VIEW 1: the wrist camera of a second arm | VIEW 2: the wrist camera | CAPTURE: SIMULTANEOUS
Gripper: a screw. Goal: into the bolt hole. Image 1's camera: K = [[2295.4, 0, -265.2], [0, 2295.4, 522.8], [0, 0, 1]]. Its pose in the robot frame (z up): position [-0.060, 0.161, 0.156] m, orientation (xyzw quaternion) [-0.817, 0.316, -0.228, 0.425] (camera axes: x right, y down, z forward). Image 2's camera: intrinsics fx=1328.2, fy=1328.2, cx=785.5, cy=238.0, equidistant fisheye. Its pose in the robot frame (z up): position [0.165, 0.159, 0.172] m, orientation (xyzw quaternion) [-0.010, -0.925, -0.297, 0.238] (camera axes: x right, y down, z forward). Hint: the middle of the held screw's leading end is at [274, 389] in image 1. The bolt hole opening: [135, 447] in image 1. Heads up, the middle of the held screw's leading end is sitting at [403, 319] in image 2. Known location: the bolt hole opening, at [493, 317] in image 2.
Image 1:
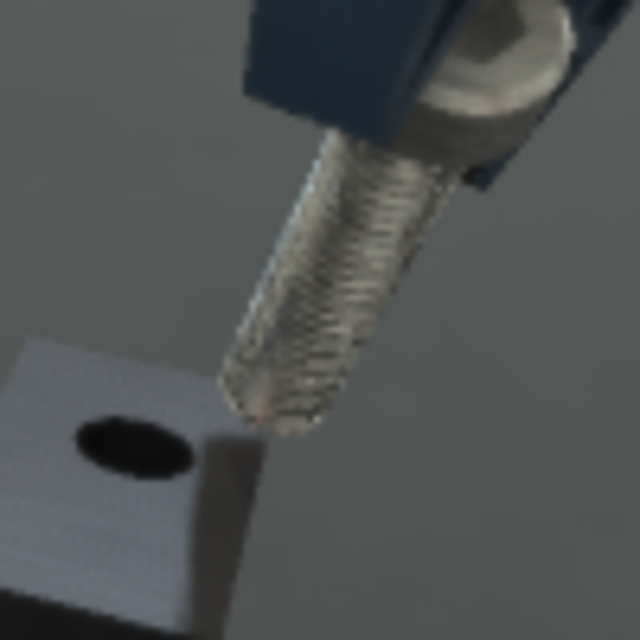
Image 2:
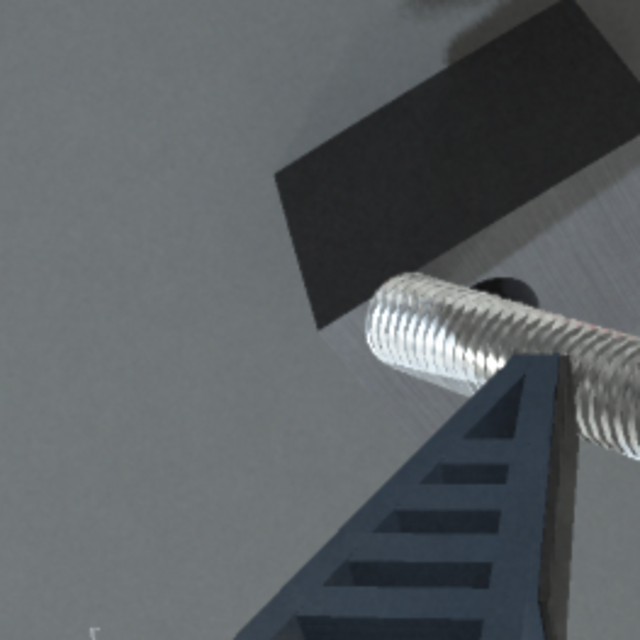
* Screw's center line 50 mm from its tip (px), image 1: [425, 92]
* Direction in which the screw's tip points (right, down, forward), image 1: [-0.05, 0.46, 0.89]
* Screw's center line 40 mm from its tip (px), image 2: [627, 394]
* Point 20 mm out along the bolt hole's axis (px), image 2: [541, 415]
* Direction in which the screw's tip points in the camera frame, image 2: [-0.77, -0.14, 0.63]
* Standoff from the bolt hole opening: 6 mm
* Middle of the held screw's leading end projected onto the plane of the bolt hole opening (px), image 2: [392, 291]
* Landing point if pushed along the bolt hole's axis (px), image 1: [261, 438]

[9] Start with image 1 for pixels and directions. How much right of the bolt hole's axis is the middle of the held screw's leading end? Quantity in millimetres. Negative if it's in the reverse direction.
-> +13

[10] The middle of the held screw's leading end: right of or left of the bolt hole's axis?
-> Right

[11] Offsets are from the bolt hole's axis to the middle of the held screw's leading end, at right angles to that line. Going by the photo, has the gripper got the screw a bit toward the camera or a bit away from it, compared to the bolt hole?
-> A bit away from the camera, 8 mm.

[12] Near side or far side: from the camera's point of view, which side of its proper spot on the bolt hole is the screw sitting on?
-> Far side

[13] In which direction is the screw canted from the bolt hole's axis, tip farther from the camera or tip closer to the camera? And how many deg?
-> Farther, 30°
